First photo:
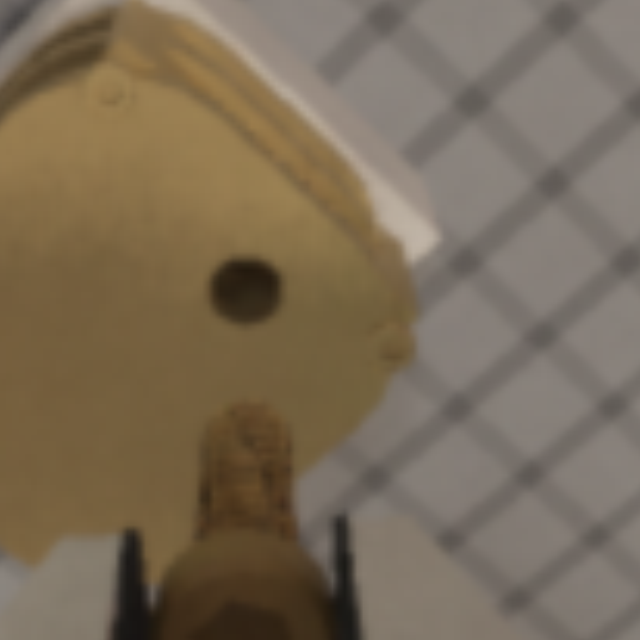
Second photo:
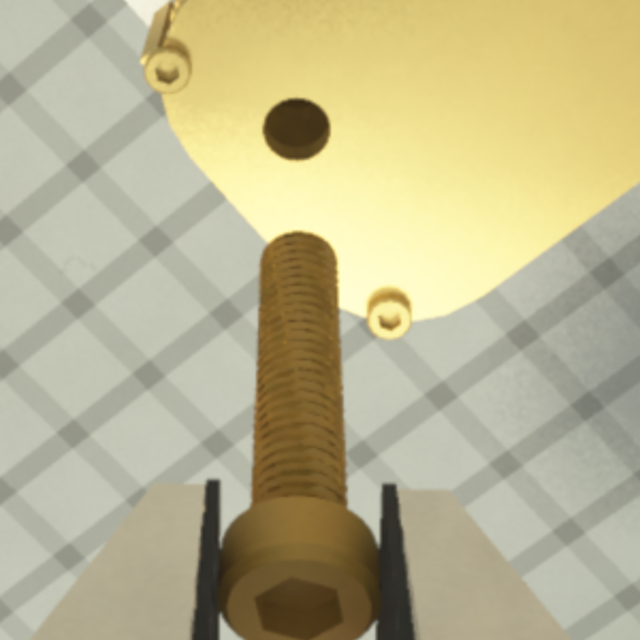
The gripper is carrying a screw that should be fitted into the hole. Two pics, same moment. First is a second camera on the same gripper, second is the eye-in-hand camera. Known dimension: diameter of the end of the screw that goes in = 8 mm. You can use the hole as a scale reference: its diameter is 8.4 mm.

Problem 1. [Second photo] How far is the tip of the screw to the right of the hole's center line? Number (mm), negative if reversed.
-0.1
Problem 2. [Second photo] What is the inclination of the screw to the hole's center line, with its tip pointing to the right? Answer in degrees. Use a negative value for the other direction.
0.7
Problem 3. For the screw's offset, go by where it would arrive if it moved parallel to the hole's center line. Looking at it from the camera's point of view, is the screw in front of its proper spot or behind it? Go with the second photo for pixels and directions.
behind
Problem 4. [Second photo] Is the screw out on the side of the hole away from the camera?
Yes
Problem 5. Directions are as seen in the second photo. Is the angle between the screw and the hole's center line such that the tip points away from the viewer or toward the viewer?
toward
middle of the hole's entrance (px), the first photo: (245, 291)
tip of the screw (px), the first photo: (247, 439)
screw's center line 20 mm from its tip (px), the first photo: (246, 522)
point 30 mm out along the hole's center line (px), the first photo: (247, 429)
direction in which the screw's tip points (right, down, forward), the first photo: [0.01, -0.32, 0.95]
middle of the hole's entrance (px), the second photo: (296, 129)
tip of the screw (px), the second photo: (299, 260)
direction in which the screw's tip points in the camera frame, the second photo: [0.03, -0.47, 0.88]
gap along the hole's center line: 33.4 mm
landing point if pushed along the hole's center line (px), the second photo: (296, 137)
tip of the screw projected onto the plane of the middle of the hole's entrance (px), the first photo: (245, 283)
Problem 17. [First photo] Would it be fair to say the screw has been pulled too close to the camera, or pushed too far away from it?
pulled
